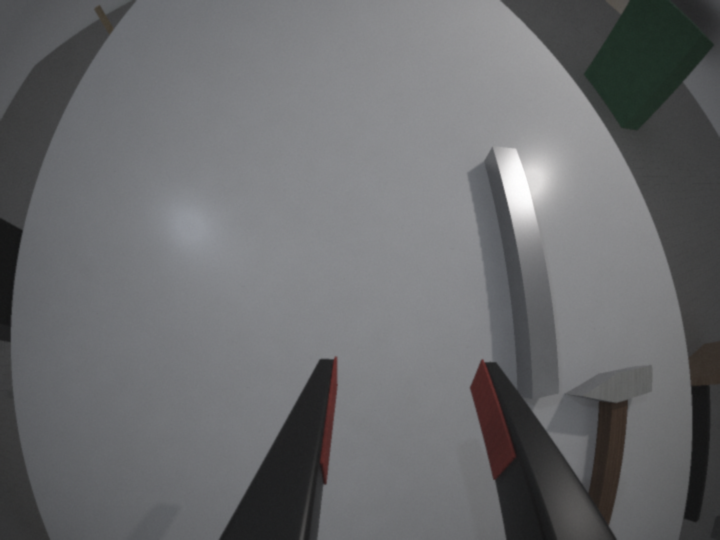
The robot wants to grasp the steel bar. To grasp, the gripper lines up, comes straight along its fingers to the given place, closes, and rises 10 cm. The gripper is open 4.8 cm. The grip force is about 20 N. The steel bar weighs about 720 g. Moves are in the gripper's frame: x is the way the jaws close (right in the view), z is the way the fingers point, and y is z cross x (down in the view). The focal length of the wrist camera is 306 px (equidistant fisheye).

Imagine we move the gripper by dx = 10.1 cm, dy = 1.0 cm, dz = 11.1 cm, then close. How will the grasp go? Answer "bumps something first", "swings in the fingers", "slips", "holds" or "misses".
holds
